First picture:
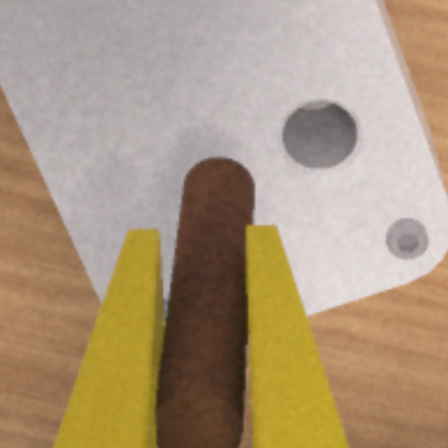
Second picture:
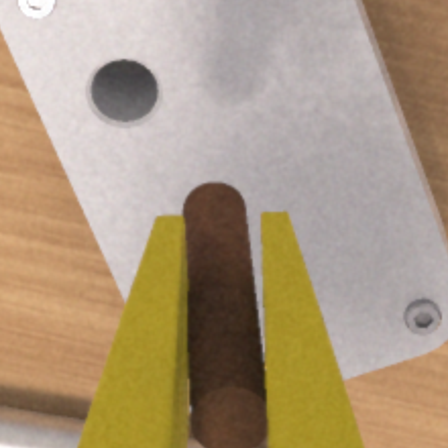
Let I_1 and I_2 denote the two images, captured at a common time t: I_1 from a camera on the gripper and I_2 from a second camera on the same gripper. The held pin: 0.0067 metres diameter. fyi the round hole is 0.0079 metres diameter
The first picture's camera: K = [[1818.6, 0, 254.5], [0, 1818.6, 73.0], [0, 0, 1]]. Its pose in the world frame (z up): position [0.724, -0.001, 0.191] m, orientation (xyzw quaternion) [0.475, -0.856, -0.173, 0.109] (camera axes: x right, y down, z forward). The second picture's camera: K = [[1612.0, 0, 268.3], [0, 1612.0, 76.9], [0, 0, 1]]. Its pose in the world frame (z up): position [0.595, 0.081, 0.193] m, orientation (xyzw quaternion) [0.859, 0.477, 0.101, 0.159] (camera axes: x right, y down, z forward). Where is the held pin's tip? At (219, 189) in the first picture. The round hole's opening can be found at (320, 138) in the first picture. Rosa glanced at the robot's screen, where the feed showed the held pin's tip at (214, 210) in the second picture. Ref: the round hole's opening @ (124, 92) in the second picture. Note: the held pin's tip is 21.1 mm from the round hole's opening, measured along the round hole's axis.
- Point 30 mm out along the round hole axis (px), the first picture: (338, 282)
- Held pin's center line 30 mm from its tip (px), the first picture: (203, 363)
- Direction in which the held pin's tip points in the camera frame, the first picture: [0.02, -0.39, 0.92]
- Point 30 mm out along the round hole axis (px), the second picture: (105, 206)
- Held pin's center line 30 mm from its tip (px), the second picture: (226, 362)
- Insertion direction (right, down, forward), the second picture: [-0.02, -0.37, 0.93]
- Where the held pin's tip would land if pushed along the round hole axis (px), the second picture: (216, 130)
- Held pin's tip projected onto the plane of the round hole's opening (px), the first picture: (218, 96)

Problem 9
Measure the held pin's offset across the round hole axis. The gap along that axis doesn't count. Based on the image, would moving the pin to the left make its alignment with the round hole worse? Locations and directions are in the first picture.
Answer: Yes

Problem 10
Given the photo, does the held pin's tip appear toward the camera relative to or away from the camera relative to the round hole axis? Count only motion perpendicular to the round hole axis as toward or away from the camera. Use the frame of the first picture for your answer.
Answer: Toward
